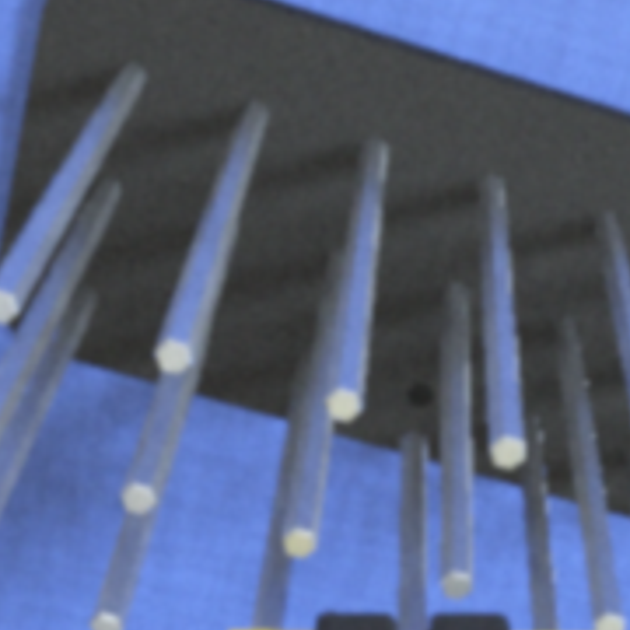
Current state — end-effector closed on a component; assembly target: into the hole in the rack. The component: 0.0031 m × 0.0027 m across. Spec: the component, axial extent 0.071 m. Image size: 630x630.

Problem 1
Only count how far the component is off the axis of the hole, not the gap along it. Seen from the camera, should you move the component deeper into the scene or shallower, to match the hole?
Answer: Deeper
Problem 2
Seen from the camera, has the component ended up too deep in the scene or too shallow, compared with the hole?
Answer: Too shallow
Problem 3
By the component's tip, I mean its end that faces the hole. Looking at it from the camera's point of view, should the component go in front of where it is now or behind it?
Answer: behind
